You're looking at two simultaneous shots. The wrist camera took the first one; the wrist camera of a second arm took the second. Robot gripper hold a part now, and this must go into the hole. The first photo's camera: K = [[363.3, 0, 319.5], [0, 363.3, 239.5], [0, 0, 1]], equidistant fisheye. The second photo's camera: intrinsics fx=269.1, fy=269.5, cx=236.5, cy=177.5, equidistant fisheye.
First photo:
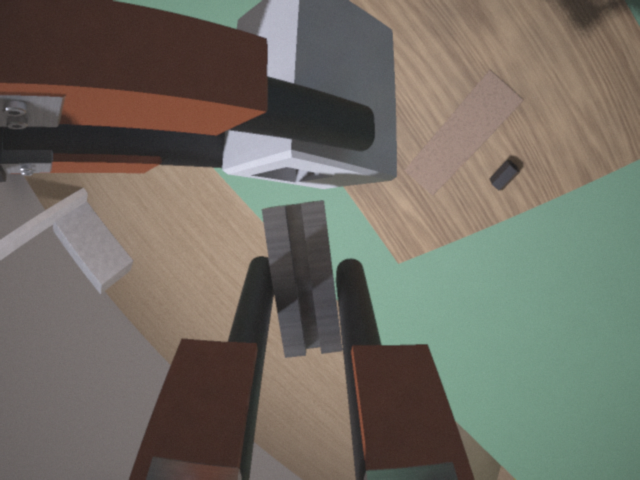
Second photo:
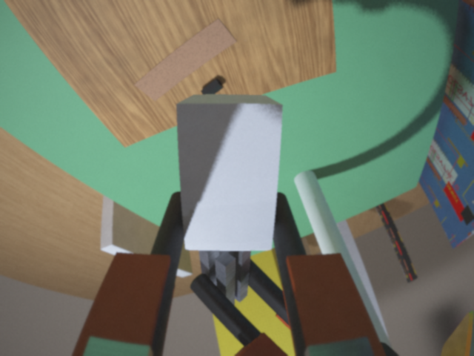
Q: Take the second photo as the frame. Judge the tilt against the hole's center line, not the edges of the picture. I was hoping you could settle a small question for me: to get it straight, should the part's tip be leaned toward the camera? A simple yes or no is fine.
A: No
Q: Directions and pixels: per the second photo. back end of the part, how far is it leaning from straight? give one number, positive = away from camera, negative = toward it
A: +12°
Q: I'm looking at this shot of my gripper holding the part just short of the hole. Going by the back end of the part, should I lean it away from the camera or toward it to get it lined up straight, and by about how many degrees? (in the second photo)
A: Toward the camera, 12°
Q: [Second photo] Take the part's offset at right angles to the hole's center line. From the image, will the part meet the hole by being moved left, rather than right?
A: Yes
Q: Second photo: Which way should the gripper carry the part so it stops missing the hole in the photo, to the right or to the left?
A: It should carry it to the left.
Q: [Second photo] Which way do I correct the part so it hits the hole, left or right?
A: left
